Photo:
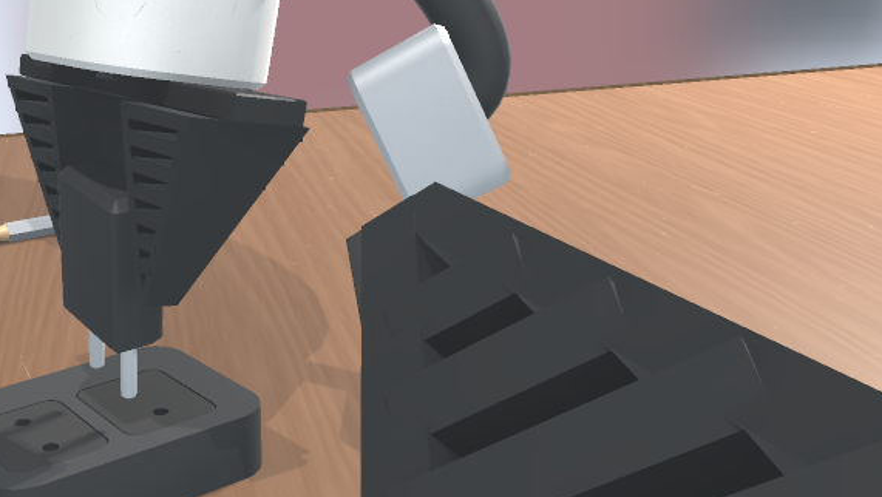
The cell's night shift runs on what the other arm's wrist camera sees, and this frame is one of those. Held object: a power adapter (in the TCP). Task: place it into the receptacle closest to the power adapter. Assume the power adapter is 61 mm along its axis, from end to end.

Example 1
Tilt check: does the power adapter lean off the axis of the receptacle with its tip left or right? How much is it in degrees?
left, 4°
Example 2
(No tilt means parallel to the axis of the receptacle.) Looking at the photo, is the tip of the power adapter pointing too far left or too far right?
It's pointing too far left.
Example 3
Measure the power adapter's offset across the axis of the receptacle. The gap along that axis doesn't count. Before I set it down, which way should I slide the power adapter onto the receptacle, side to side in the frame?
Right
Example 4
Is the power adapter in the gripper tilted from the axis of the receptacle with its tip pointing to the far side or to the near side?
far side
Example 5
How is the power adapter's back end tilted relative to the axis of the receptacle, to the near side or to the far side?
near side
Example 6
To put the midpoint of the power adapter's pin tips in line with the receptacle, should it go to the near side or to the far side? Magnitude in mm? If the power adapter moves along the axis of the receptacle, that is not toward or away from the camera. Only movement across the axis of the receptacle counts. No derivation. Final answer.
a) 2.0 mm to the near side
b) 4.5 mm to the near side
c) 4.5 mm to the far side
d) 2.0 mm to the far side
c
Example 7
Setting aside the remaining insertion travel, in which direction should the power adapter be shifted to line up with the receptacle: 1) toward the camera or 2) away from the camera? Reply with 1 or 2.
2
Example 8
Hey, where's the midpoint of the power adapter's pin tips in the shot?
x=112, y=380
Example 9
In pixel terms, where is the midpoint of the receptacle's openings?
x=144, y=400
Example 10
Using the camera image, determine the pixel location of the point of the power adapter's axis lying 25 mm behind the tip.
x=111, y=303
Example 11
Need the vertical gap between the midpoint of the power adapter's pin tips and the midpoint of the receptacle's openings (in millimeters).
9.5 mm
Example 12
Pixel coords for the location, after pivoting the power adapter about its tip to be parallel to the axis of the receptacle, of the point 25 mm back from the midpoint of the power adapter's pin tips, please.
x=104, y=298
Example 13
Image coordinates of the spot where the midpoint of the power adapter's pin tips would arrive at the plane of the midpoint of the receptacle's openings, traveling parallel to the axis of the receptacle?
x=115, y=409
